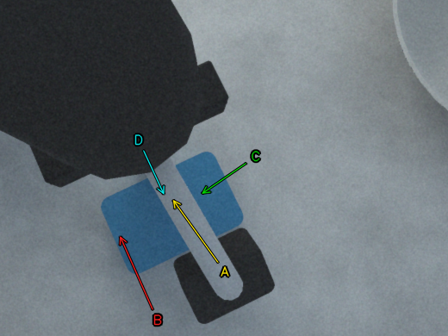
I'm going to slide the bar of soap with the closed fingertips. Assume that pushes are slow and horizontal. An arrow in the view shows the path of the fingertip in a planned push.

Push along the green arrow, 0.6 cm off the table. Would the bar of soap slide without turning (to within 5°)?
Yes.
